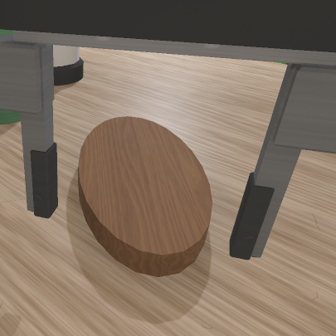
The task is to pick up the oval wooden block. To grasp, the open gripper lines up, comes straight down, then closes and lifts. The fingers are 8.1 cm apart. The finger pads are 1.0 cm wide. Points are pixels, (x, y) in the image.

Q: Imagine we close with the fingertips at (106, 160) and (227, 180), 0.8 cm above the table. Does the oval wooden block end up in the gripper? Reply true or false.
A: false
